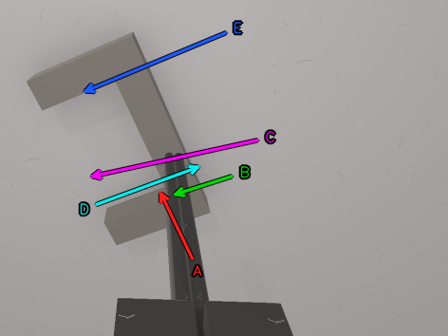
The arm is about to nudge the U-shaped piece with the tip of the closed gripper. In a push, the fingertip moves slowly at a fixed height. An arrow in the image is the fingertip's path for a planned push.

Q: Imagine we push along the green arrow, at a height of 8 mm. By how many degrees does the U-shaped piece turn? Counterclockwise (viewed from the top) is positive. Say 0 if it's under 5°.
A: -13
